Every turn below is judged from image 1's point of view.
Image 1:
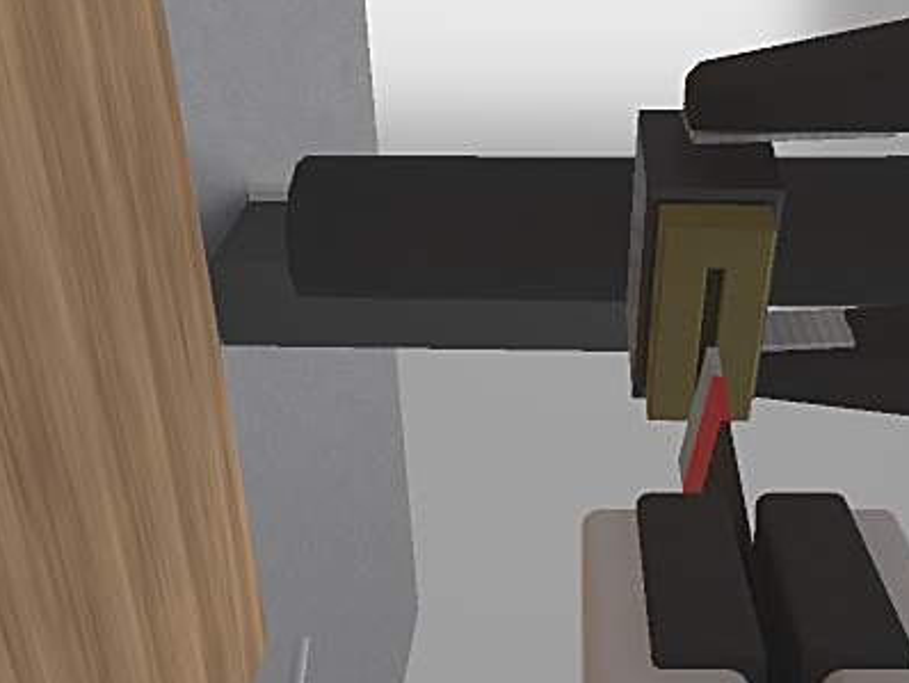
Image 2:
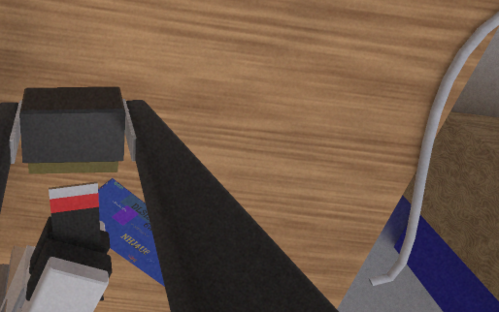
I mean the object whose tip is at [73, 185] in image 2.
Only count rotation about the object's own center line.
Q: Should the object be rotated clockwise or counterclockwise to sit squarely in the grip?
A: Counterclockwise

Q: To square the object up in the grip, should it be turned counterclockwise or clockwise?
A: Counterclockwise
